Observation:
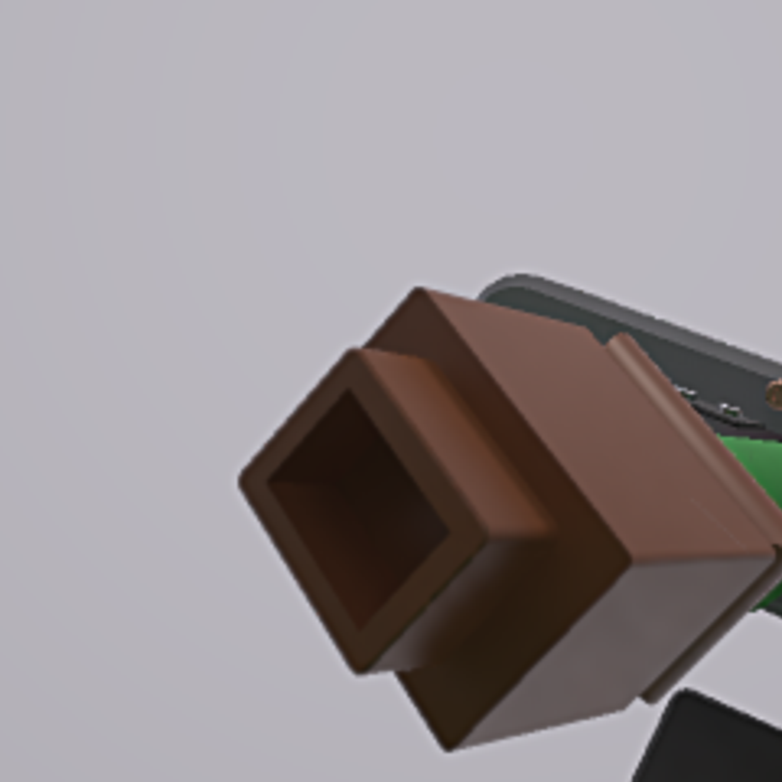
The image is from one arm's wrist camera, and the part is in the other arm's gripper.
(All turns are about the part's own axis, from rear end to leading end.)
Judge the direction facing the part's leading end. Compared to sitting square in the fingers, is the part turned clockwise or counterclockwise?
Clockwise
